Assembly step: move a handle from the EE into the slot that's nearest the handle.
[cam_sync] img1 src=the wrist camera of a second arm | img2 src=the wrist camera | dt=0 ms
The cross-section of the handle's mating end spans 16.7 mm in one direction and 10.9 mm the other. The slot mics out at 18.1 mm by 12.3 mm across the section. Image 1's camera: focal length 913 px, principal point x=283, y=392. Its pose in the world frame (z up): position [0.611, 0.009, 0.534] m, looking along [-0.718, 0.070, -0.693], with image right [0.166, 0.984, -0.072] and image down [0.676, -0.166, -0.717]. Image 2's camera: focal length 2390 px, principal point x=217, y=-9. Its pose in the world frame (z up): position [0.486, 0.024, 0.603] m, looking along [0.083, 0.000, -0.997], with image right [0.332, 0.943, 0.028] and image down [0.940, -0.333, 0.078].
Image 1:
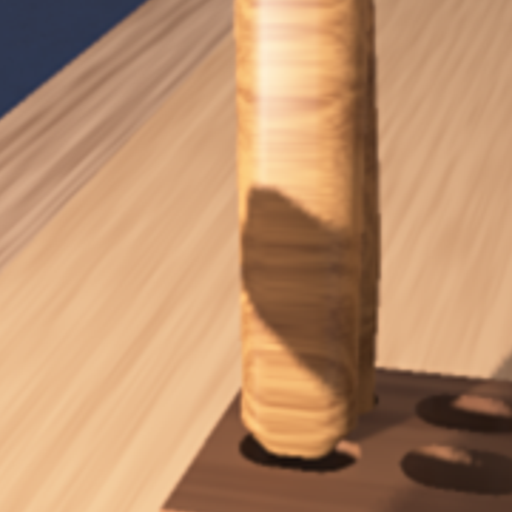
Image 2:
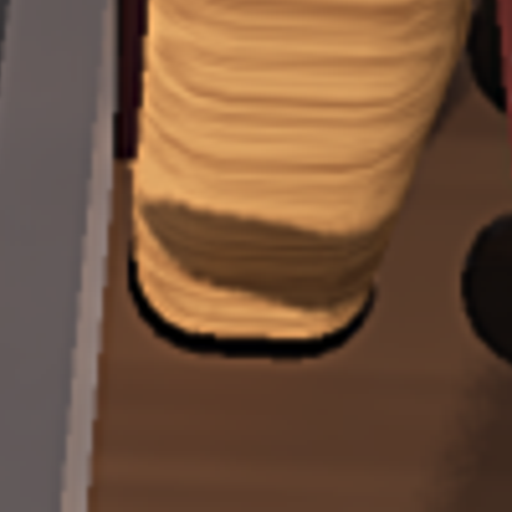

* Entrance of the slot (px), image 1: x=299, y=448
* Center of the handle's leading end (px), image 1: x=299, y=446
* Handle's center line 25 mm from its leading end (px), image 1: x=300, y=279
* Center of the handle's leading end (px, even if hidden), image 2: x=254, y=271
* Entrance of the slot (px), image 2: x=253, y=272
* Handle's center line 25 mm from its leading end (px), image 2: x=268, y=180
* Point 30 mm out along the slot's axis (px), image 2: x=283, y=209
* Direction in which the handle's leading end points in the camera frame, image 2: [-0.02, 0.33, 0.94]
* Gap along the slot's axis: 0 mm
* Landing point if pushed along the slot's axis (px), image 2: x=253, y=272
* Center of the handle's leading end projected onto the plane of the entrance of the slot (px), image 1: x=299, y=448

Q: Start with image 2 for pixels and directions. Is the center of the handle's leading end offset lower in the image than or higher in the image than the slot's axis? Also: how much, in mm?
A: 0 mm

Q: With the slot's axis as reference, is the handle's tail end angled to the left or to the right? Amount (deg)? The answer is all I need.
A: 1.4° left

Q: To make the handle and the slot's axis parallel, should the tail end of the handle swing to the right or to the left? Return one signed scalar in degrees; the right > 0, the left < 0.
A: 1.4

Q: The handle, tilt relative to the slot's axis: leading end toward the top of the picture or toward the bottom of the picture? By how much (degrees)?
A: 5.6° down

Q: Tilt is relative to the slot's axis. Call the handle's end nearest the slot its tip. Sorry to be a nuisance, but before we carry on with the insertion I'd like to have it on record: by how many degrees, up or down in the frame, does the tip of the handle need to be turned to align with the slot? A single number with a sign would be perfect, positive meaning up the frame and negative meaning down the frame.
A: +5.6°
